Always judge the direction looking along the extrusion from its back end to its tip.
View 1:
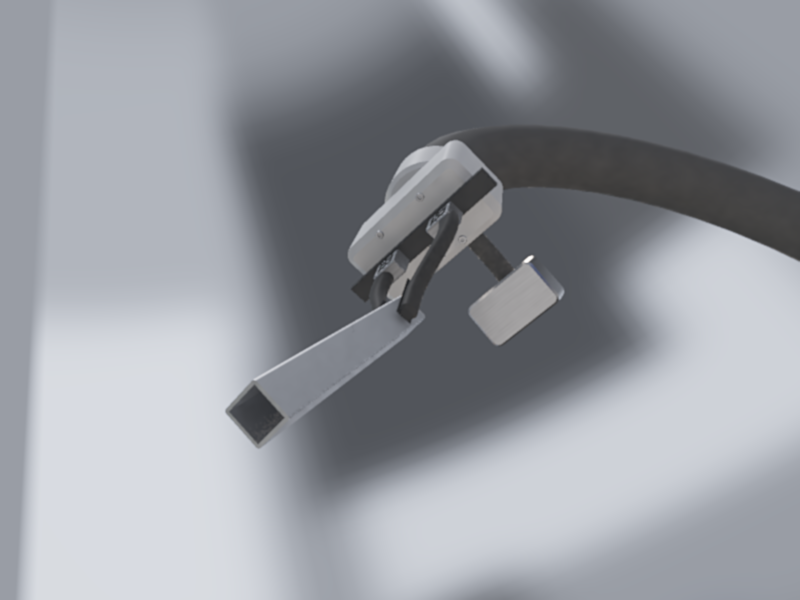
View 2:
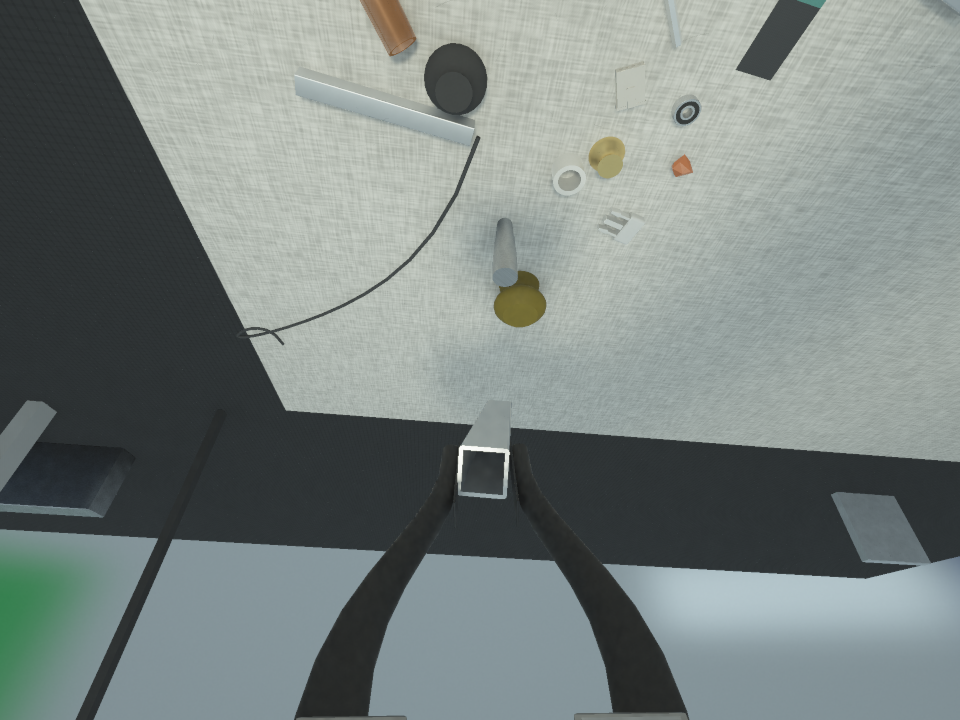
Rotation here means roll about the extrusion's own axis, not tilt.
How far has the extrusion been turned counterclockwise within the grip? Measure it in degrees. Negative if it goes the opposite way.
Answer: -5

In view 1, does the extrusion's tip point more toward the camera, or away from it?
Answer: toward

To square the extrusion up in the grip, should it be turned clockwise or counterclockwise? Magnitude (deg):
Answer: counterclockwise, 5°
